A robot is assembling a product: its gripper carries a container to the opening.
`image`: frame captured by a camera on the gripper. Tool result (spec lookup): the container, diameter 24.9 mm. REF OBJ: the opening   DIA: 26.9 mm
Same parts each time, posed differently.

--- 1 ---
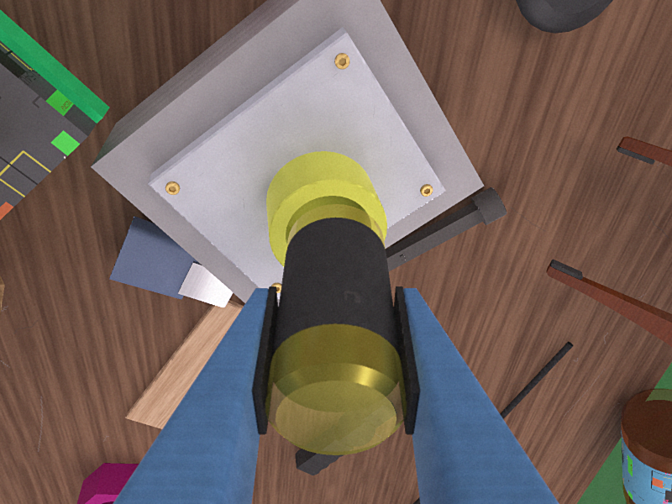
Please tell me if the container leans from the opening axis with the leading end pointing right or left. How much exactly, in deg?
9 degrees right
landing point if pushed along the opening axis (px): [325, 202]
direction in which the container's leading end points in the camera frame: [0.00, -0.58, 0.81]

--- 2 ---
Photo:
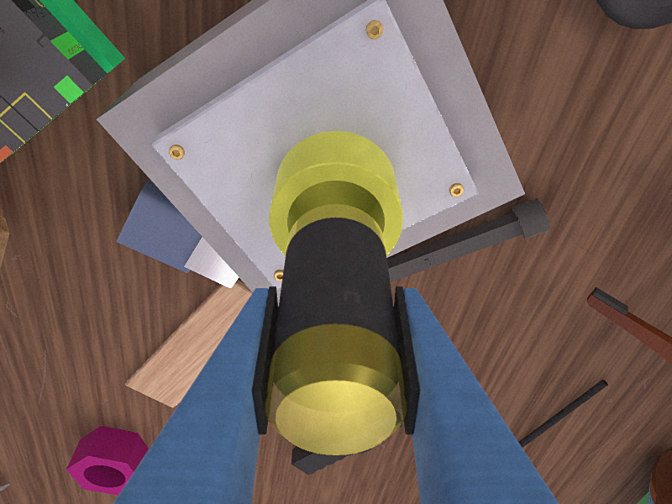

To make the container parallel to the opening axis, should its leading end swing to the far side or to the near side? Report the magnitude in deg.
0 degrees

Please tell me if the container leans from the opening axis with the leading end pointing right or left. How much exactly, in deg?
0 degrees
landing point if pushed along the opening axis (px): [336, 224]
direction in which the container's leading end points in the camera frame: [0.00, -0.58, 0.81]

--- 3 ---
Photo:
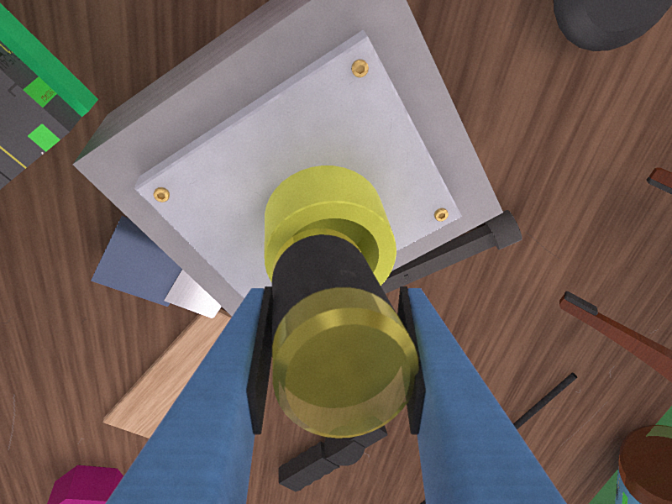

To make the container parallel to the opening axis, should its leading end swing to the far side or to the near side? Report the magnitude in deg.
18 degrees to the near side

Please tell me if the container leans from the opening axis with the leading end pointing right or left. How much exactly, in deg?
3 degrees left
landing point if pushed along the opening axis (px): [317, 259]
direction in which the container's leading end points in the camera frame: [-0.12, -0.30, 0.95]

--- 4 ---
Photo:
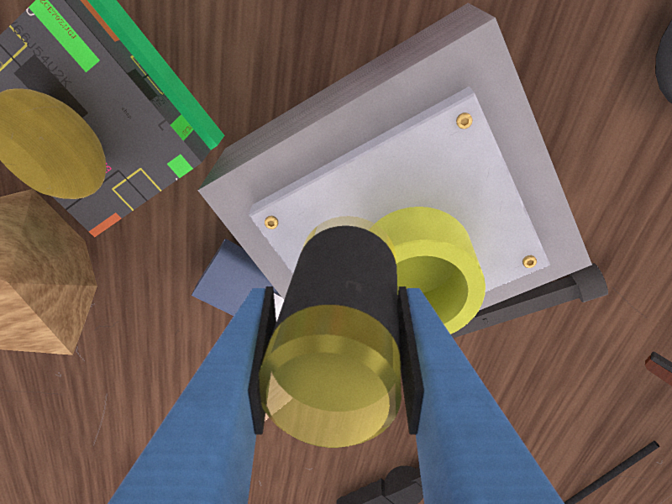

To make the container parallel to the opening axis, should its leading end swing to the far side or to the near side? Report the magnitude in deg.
6 degrees to the near side

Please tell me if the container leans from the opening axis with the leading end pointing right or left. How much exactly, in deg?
2 degrees right
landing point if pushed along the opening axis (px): [349, 242]
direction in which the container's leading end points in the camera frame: [0.09, -0.44, 0.89]

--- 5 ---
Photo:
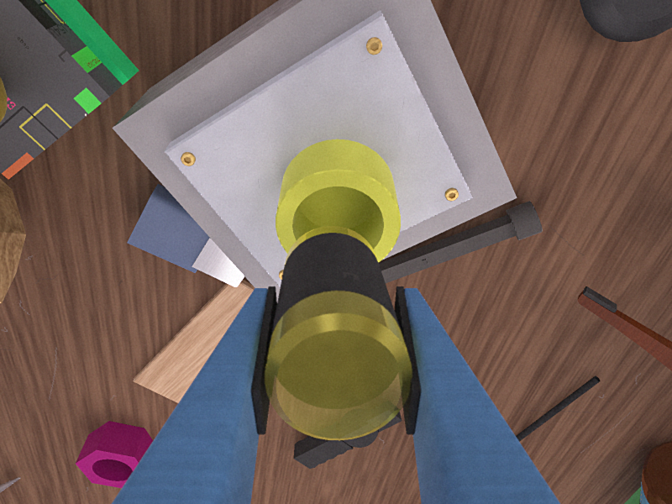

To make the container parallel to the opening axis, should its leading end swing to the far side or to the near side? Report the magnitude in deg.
17 degrees to the near side

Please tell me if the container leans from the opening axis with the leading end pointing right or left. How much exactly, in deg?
2 degrees left
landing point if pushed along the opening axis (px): [331, 232]
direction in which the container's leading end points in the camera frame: [-0.03, -0.33, 0.94]

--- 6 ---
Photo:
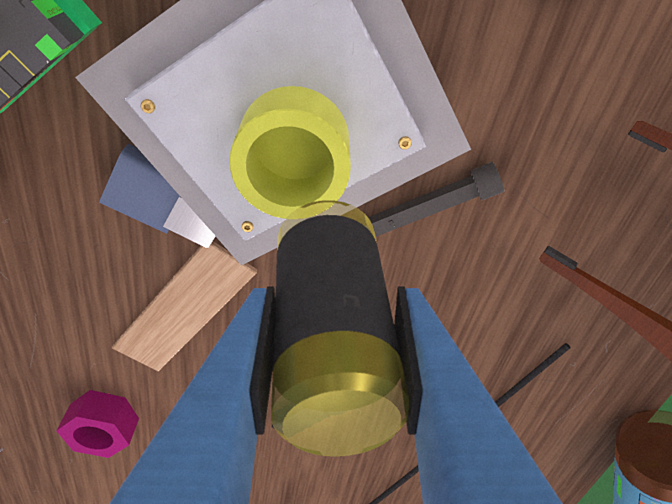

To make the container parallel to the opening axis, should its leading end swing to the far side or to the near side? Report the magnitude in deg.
3 degrees to the far side

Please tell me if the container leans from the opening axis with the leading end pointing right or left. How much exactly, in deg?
4 degrees left
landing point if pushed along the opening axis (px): [327, 180]
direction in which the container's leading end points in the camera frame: [-0.07, -0.63, 0.77]

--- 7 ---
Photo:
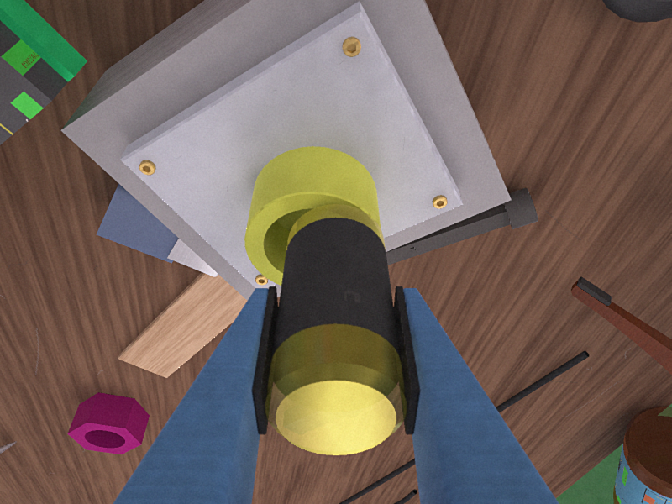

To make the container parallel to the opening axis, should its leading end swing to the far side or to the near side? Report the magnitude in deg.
8 degrees to the near side

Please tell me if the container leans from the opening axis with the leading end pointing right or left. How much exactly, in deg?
1 degree right
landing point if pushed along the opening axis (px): [335, 237]
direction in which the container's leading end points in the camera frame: [0.00, -0.58, 0.81]

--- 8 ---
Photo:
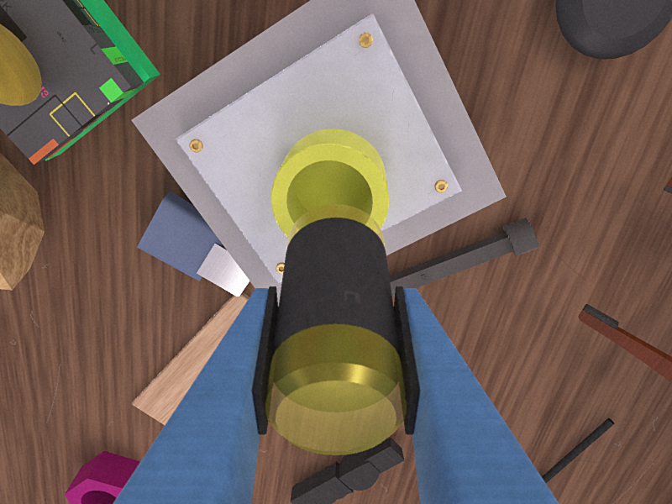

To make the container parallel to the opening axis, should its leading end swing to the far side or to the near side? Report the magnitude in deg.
10 degrees to the far side

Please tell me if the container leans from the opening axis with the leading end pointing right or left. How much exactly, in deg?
4 degrees left
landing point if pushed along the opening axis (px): [340, 204]
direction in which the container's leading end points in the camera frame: [0.00, -0.58, 0.81]
